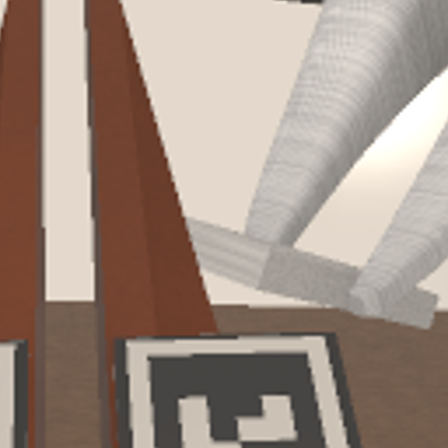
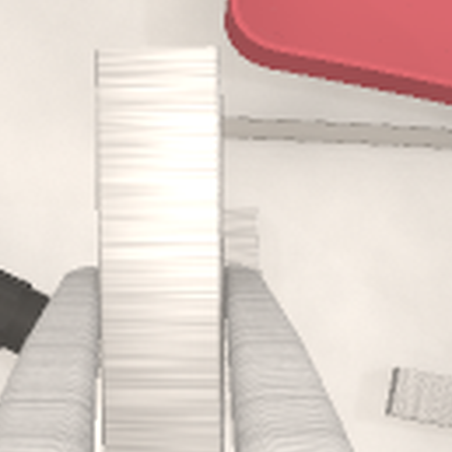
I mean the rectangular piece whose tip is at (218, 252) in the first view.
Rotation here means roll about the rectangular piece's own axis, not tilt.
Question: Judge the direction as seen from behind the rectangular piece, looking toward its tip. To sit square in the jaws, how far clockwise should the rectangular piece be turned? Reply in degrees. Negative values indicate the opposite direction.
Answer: 6

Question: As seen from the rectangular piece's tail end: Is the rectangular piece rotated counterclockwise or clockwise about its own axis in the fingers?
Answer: counterclockwise
